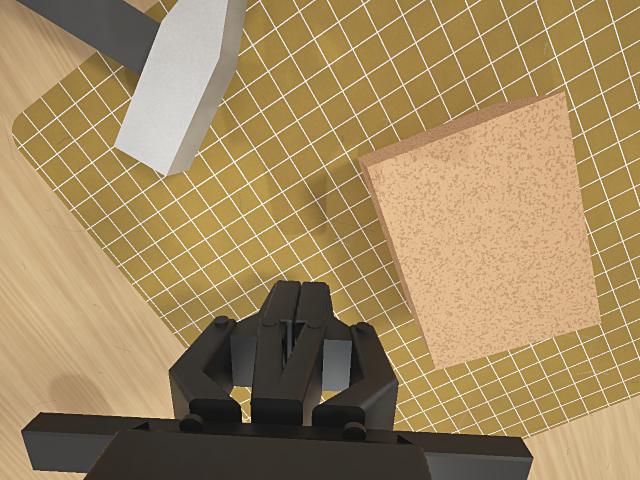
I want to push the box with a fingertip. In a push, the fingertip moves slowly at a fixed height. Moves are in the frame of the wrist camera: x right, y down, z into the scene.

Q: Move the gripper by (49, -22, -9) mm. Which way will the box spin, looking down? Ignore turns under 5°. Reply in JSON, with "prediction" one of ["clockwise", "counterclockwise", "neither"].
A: {"prediction": "neither"}
